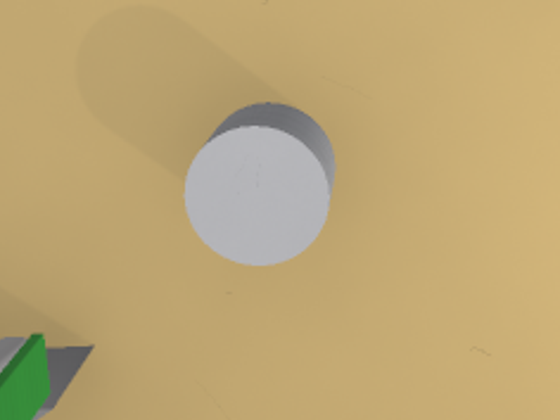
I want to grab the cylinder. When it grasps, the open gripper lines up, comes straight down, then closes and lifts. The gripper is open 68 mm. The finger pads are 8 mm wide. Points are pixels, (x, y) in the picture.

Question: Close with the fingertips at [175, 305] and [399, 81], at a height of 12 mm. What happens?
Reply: It's held firmly, and lifts cleanly.
